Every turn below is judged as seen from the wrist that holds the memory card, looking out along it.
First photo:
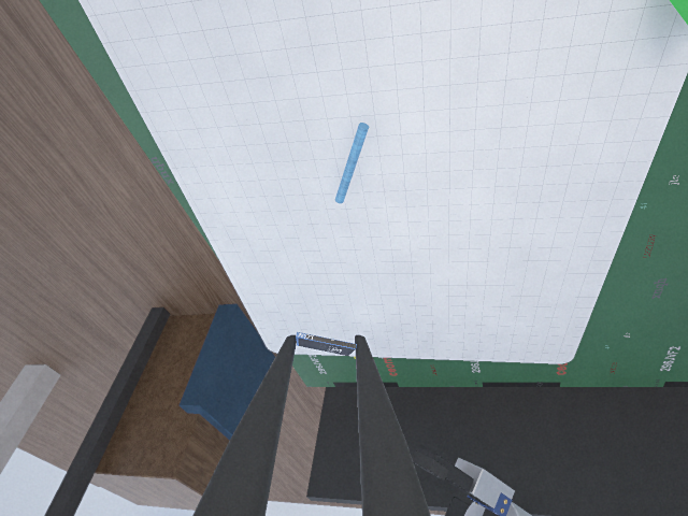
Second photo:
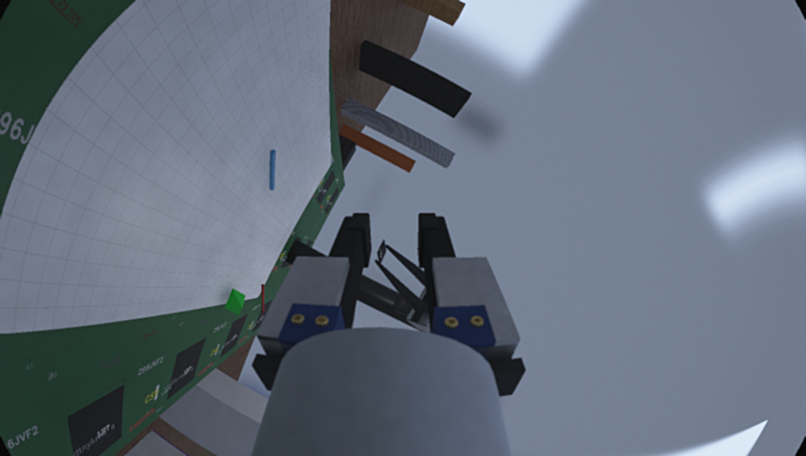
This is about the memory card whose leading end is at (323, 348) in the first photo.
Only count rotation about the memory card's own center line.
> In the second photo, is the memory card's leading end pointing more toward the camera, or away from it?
toward
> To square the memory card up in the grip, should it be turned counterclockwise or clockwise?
counterclockwise
